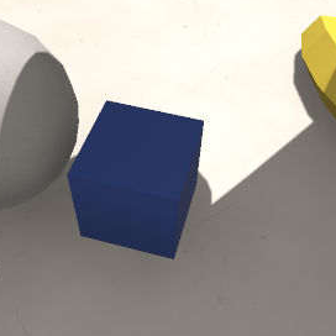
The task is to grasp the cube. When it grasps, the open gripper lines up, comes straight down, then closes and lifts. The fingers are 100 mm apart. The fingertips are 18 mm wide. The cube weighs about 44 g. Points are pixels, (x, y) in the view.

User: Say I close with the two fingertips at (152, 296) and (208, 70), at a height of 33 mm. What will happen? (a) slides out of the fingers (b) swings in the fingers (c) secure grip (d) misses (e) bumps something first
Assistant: c
